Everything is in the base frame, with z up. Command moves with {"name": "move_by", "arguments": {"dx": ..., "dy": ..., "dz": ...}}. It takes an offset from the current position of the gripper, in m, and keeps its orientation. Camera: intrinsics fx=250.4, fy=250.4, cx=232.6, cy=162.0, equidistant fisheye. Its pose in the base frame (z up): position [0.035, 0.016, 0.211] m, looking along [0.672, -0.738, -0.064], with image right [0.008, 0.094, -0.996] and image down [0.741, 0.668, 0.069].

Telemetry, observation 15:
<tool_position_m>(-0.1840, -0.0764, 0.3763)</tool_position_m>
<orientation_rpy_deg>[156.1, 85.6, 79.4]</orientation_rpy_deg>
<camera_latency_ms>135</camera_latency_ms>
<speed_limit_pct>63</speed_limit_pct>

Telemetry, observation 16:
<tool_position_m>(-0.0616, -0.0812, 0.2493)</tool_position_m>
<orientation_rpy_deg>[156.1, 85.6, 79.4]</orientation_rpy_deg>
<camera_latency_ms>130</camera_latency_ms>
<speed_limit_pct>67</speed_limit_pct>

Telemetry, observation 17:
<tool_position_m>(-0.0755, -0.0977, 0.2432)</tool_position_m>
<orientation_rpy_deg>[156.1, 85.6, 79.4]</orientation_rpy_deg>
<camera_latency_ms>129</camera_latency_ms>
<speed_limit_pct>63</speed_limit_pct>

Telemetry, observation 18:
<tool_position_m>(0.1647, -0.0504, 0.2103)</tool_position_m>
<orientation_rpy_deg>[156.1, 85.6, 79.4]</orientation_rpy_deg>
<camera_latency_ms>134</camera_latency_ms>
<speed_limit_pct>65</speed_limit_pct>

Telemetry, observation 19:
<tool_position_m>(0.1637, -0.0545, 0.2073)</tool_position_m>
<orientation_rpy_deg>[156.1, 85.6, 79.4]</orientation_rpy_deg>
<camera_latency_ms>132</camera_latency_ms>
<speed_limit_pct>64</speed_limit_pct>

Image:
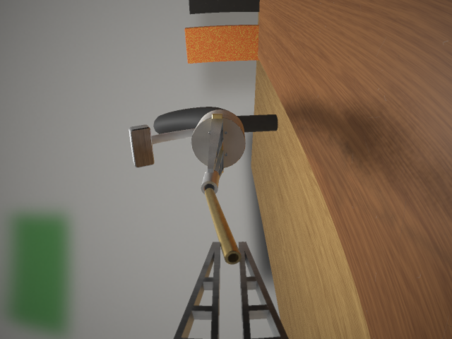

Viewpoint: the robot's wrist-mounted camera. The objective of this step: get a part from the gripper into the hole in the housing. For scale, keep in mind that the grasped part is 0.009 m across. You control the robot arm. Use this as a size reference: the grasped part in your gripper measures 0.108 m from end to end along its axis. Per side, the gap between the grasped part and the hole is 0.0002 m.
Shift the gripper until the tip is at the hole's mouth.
{"name": "move_by", "arguments": {"dx": 0.0051, "dy": -0.0096, "dz": 0.0001}}
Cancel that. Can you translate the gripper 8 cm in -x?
{"name": "move_by", "arguments": {"dx": -0.0800, "dy": 0.0000, "dz": 0.0000}}
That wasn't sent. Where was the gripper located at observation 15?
(-0.1840, -0.0764, 0.3763)
